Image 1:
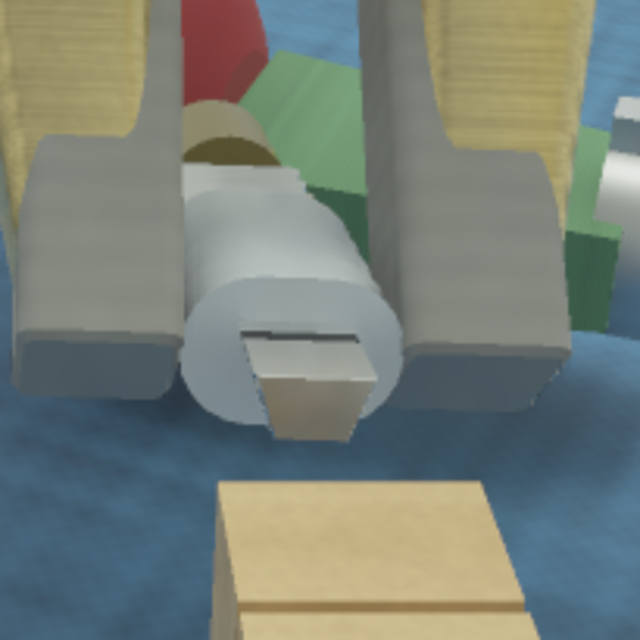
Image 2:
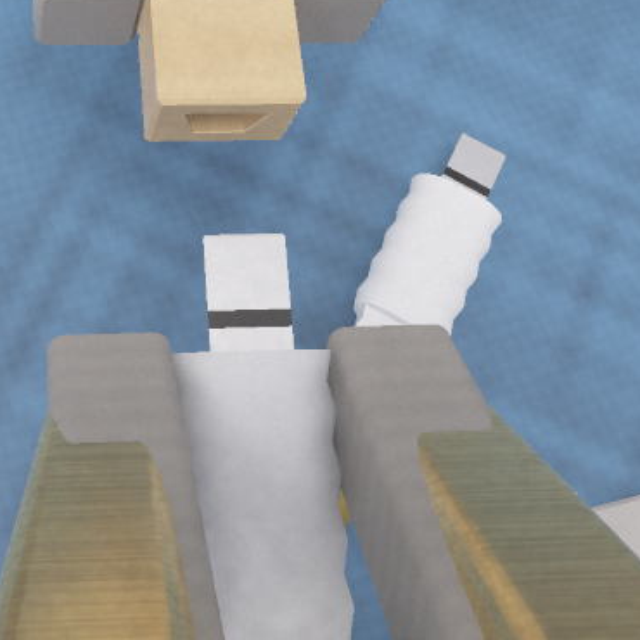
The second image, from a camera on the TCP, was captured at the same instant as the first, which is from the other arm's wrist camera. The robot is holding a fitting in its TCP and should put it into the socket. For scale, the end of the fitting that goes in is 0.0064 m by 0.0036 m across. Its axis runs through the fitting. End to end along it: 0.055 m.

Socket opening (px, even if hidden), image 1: (341, 559)
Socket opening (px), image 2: (223, 123)
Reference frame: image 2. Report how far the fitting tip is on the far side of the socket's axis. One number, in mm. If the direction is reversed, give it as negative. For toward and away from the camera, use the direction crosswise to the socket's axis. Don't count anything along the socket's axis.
-2.1
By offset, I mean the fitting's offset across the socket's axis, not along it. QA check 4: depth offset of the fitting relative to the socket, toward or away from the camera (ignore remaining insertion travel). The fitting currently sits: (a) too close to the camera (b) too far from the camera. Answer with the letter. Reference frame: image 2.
a
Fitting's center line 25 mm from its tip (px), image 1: (258, 268)
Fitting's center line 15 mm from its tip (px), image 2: (254, 435)
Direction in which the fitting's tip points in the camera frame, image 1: [0.00, 0.25, -0.97]
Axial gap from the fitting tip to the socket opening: 10.6 mm
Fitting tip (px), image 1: (314, 409)
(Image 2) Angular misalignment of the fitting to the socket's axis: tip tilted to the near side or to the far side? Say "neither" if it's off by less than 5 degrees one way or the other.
Near side
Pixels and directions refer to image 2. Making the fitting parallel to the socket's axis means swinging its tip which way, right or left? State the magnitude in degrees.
1.7 degrees left
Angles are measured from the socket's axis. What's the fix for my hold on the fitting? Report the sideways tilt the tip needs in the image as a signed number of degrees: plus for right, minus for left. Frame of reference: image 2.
-1.7°
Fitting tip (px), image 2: (240, 236)
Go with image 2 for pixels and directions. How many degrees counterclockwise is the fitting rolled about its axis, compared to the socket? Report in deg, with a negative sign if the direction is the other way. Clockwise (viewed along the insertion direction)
+2.2
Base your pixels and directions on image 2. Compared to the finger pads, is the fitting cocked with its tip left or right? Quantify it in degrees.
0.1 degrees right
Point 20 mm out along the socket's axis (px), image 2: (246, 362)
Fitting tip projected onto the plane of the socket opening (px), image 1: (343, 521)
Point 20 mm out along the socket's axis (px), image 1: (290, 358)
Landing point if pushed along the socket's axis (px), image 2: (227, 113)
